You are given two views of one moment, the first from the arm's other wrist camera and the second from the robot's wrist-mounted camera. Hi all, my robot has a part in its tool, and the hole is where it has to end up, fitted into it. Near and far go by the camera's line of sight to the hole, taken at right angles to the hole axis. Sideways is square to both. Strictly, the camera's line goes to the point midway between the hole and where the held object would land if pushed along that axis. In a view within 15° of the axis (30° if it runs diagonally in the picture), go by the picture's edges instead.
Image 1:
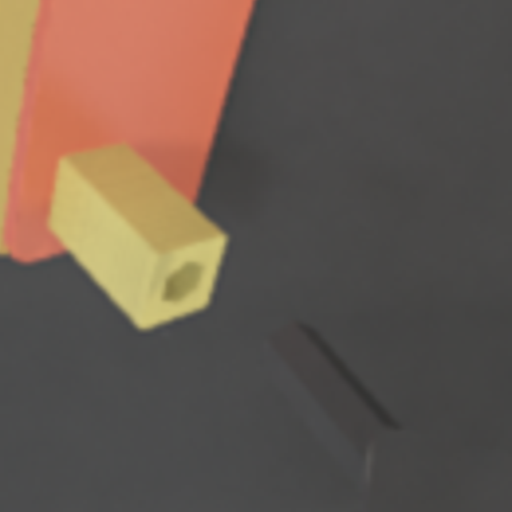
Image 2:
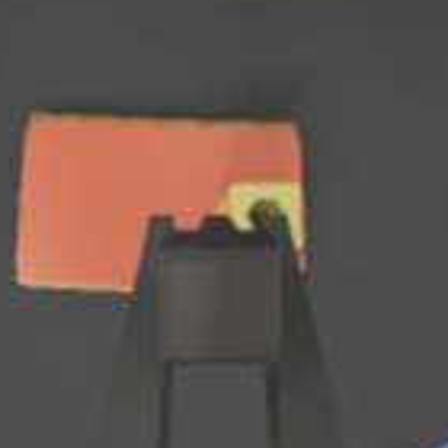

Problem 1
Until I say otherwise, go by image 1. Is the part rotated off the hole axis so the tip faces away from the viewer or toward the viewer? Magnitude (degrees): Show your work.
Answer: If it were straight, the part would be seen about 65° from end-on
It's seen about 51° from end-on
Its tail end leans 65 - 51 = 14° toward the viewer, so its tip points away from the viewer
Final answer: 14 degrees away
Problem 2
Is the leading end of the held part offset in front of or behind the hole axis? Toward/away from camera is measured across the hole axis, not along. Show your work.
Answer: Image 1: tip at (287, 346), hole at (182, 282)
Image 2: tip at (217, 234), hole at (266, 216)
Let g be the gap along the axis, d the offset away from image 1's camera, and s the offset downward in image 1
s ≈ -3.5 mm
In image 1 it looks 14.4 mm out along the axis: 0.85 g + 0.53 d + 0.01 s = 14.4
In image 2 it looks -8.0 mm out along the axis: 0.23 g + 0.97 d + 0.03 s = -8.0
Solving: g = 25.9 mm, d = -14.3 mm
Final answer: In front
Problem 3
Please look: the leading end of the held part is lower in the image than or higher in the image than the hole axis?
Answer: Higher
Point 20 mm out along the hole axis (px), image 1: (272, 369)
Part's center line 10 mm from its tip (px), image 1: (330, 398)
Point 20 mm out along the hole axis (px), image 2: (285, 198)
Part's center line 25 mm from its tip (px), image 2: (218, 257)
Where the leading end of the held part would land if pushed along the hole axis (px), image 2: (203, 251)
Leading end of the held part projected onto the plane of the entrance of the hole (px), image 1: (160, 225)
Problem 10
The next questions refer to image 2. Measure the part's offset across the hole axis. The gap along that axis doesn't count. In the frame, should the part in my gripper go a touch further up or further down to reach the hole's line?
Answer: up
